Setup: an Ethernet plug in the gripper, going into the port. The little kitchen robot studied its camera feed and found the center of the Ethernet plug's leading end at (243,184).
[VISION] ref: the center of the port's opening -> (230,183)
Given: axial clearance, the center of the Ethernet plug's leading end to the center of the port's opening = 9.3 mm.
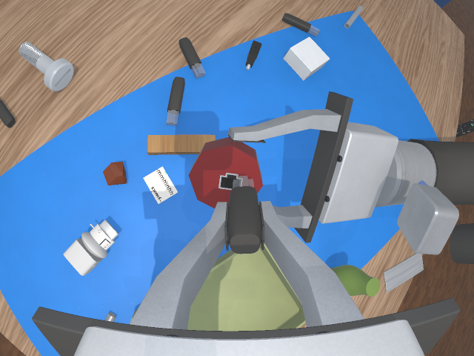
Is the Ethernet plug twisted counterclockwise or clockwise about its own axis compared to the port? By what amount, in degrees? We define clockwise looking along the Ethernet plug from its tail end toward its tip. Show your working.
Across its tip, its midline runs from (233,184) to (253,184)
Matched to the port, that would run from (233,182) to (253,185)
So it's rolled about 10° counterclockwise
Final answer: Counterclockwise, 10°
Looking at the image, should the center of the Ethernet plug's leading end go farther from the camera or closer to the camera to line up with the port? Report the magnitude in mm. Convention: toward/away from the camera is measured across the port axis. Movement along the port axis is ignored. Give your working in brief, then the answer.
Tip at (243,184), port at (230,183)
Gap along the axis ≈ 9.3 mm
Pushed straight in, it lands at (243,177)
Its miss has a component of 6.5 px closer to the camera
Scale that way ≈ 1.45 px/mm
Offset = 6.5 / 1.45 = 4.5 mm
Final answer: Farther, 4.5 mm
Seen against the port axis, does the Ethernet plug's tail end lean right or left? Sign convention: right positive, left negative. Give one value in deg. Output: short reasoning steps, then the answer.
Tip at (243,184)
50 mm back along its center line: (244,234)
If it were straight, that would be at (243,236)
The difference has a component of 1.5 px right
At about 2.35 px/mm, that's 1.5 / 2.35 = 0.6 mm
Its tail end leans asin(0.6 / 50) = 1° that way, so its tip points left
Final answer: +1
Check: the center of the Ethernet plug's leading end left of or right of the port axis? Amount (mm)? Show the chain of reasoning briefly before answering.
Tip at (243,184), port at (230,183)
Gap along the axis ≈ 9.3 mm
Pushed straight in, it lands at (243,177)
Its miss has a component of 12.3 px right
Scale that way ≈ 1.61 px/mm
Offset = 12.3 / 1.61 = 7.6 mm
Final answer: Right, 7.6 mm
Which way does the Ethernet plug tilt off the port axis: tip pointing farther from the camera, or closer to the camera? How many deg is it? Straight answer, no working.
Farther, 1°
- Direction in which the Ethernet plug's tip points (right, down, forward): [0.01, -0.41, 0.91]
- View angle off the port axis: 27°
